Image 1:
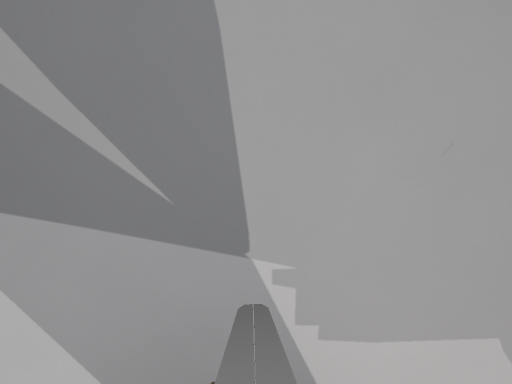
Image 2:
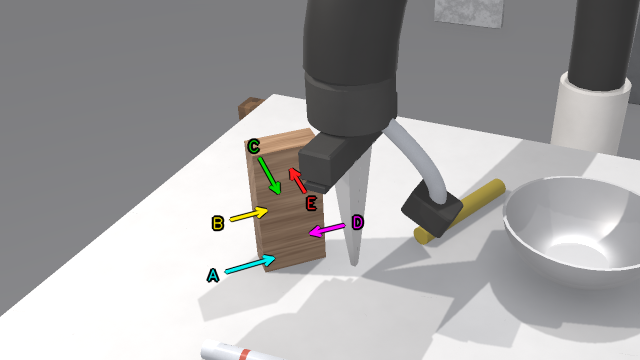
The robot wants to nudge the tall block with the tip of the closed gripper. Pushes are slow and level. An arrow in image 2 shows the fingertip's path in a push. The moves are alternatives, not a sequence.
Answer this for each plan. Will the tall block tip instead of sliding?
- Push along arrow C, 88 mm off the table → Yes.
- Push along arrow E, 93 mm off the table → Yes.
